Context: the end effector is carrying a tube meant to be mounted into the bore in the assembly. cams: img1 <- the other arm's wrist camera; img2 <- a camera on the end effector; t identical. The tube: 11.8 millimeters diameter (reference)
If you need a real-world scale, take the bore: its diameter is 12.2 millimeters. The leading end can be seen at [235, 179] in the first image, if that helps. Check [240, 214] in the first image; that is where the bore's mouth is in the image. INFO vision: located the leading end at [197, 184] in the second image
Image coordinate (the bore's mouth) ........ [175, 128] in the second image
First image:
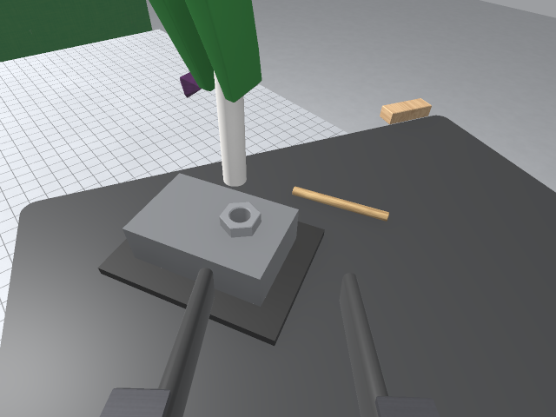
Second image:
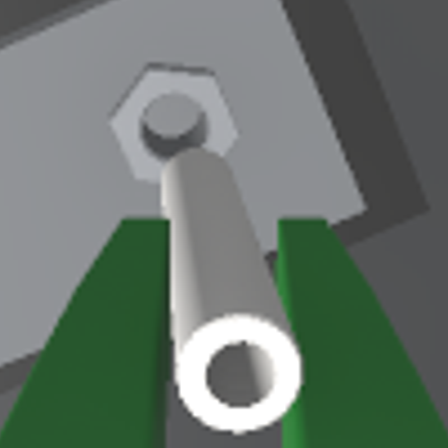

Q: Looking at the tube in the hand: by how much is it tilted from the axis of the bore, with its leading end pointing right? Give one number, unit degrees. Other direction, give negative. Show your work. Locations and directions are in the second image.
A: Leading end at [197, 184]
50 mm back along its center line: [217, 272]
If it were straight, that would be at [223, 286]
The difference has a component of 6.2 px left
At about 8.34 px/mm, that's 6.2 / 8.34 = 0.7 mm
Its back end leans asin(0.7 / 50) = 1° that way, so its leading end points right
Final answer: 1
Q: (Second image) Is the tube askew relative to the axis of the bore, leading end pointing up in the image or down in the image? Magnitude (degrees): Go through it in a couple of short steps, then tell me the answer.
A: Leading end at [197, 184]
50 mm back along its center line: [217, 272]
If it were straight, that would be at [223, 286]
The difference has a component of 13.6 px up in the image
At about 7.9 px/mm, that's 13.6 / 7.9 = 1.7 mm
Its back end leans asin(1.7 / 50) = 2° that way, so its leading end points down in the image
Final answer: down, 2 degrees
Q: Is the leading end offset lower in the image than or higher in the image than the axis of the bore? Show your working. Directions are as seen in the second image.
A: Leading end at [197, 184], bore at [175, 128]
Gap along the axis ≈ 29.0 mm
Pushed straight in, it lands at [187, 145]
Its miss has a component of 16.7 px down in the image
Scale that way ≈ 5.34 px/mm
Offset = 16.7 / 5.34 = 3.1 mm
Final answer: lower
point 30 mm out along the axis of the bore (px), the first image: [237, 173]
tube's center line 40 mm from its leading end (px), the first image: [230, 105]
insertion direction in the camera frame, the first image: [-0.03, 0.71, 0.71]
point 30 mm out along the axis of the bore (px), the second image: [184, 166]
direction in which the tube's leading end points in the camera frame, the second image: [-0.07, -0.17, 0.98]
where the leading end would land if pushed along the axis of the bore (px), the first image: [238, 218]
